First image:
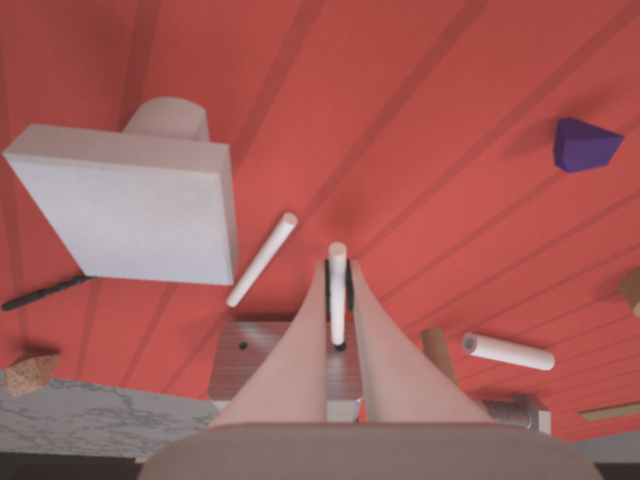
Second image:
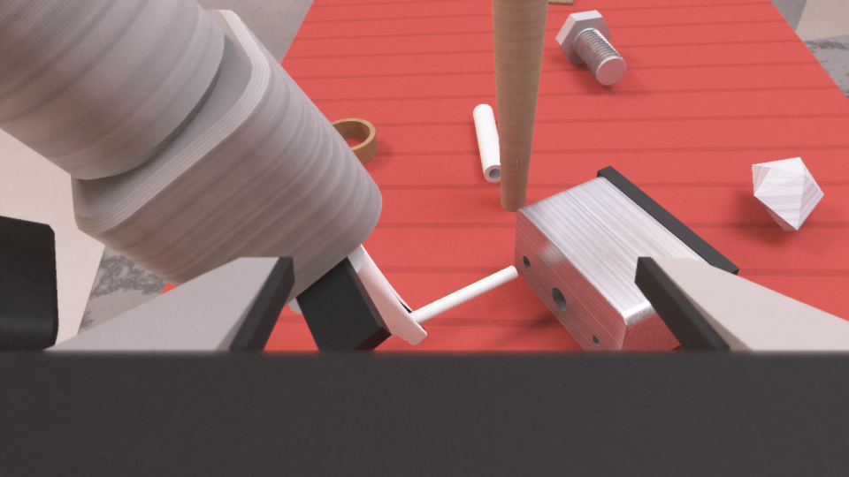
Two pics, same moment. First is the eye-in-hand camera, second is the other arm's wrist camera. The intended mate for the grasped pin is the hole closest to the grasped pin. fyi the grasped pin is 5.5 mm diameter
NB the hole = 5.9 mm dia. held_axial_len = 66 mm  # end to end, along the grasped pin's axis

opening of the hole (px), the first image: [340, 345]
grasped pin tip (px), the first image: [337, 338]
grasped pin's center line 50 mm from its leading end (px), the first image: [337, 277]
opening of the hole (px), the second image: [526, 262]
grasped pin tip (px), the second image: [514, 271]
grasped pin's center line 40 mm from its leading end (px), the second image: [430, 311]
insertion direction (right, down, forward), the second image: [0.89, -0.36, 0.27]
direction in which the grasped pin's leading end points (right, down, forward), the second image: [0.88, -0.38, 0.29]
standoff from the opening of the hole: 7.3 mm
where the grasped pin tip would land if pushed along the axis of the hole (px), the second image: [528, 265]
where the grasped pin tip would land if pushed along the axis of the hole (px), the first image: [337, 345]
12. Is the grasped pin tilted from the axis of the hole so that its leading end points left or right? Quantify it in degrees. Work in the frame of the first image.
right, 2°
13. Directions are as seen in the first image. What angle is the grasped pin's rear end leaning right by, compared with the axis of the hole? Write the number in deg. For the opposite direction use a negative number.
-2
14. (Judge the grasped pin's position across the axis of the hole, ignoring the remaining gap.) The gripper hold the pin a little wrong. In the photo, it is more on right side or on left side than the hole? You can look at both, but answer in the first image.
Left side
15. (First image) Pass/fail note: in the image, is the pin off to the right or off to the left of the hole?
Off to the left
